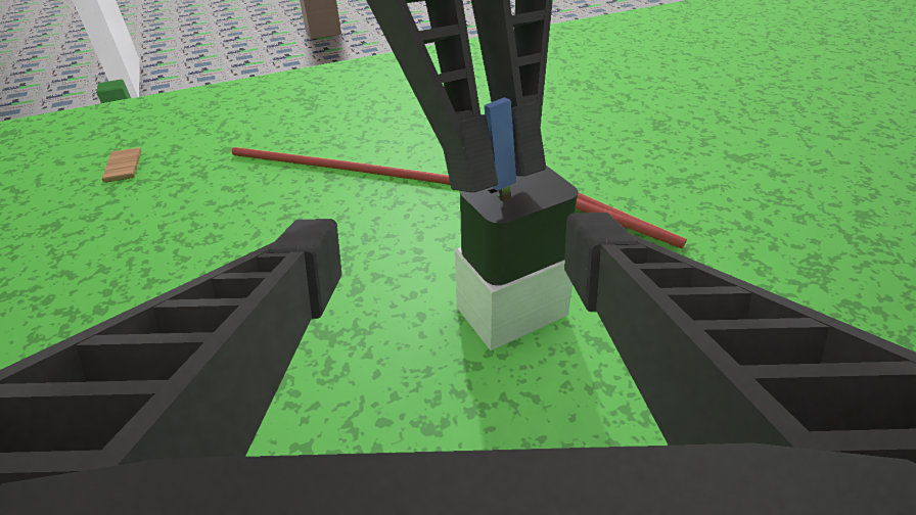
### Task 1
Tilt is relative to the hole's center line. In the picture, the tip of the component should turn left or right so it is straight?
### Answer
left
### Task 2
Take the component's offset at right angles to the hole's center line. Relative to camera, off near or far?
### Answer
Near
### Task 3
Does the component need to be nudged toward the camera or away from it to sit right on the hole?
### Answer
Away from it
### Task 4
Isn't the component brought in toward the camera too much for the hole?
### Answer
Yes
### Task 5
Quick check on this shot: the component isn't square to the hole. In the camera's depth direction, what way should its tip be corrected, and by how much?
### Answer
Away from the camera, 2.9°
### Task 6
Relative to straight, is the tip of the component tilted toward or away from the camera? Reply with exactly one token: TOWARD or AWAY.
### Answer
TOWARD
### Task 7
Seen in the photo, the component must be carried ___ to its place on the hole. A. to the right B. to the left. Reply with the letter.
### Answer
B
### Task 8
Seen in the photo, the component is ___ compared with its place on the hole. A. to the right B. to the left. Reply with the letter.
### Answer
A
